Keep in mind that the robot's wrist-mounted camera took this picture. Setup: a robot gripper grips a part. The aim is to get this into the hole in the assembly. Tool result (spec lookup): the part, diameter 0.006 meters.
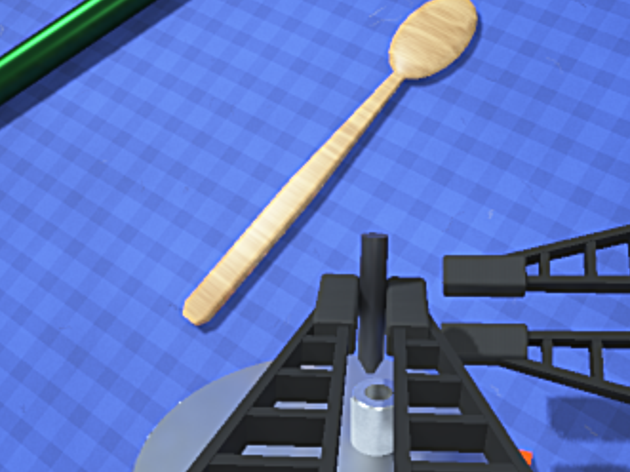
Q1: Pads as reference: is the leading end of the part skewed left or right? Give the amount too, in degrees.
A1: right, 1°

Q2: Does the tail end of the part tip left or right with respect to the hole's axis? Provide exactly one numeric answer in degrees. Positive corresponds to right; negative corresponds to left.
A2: 0

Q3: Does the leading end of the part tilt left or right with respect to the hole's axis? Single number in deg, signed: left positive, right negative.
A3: 0

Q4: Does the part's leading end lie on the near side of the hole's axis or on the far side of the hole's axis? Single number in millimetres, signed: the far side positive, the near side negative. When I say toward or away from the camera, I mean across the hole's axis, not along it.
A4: -1.0

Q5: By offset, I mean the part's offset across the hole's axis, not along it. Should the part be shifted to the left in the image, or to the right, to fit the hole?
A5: It should be shifted to the right.

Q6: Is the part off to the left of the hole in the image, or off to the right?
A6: It's off to the left.

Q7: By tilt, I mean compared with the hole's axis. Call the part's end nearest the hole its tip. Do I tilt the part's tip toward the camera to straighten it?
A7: No.
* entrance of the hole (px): (378, 392)
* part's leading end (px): (370, 372)
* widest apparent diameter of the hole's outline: 28 px
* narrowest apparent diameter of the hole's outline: 17 px
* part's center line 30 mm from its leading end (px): (374, 244)
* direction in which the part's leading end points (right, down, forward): [-0.04, 0.96, 0.28]
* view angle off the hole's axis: 55°
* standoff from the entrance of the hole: 6.1 mm
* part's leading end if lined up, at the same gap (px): (379, 370)
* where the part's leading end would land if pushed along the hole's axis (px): (369, 394)
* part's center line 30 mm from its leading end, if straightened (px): (374, 252)
